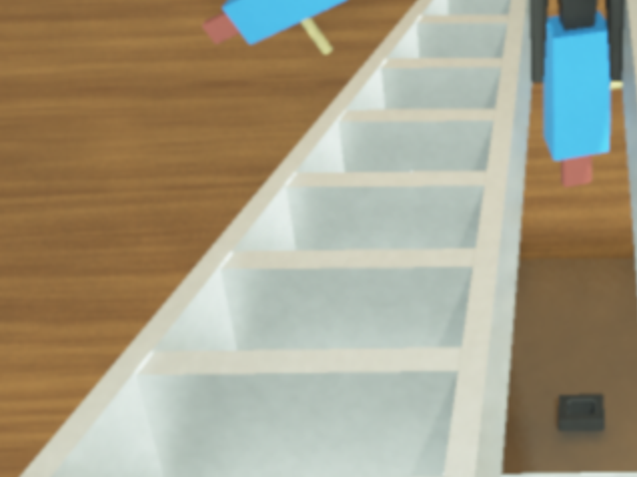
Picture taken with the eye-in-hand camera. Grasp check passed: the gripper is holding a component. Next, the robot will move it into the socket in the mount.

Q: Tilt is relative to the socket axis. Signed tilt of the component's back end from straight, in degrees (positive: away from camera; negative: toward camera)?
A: +2°

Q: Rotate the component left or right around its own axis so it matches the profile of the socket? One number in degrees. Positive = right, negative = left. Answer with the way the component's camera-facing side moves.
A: -16

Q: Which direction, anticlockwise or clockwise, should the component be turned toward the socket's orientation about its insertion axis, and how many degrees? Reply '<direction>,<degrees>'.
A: clockwise,16

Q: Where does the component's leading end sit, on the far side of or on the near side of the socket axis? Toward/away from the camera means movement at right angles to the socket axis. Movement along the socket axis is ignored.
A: far side
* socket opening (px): (581, 406)
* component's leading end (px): (576, 181)
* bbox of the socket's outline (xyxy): [567, 400, 595, 413]
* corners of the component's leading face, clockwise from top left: (560, 179), (588, 174), (592, 182), (563, 188)
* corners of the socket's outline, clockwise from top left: (567, 400), (595, 400), (595, 412), (567, 413)
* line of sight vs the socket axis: 37 deg
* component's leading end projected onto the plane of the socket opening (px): (576, 392)
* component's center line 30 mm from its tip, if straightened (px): (576, 22)
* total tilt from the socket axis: 2 deg
